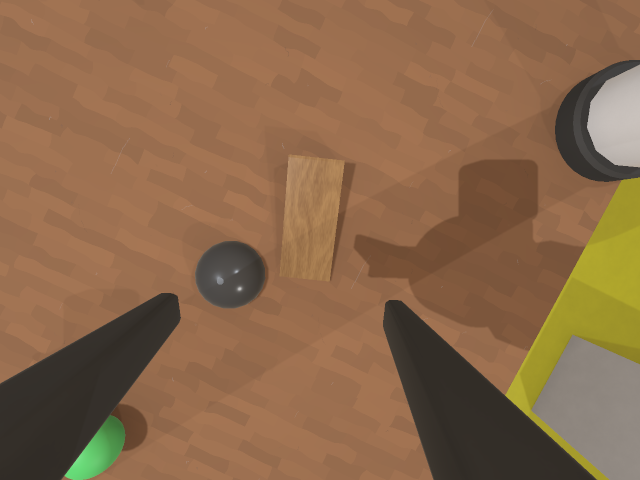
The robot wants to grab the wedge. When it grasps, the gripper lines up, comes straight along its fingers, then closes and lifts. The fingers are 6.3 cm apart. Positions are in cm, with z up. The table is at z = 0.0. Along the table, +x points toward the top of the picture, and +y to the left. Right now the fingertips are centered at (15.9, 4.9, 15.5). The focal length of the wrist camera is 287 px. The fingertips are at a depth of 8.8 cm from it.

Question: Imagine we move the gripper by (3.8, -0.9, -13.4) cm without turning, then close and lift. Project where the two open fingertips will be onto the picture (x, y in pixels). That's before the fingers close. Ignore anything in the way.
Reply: (273, 206) and (355, 209)

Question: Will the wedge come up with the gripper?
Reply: No.
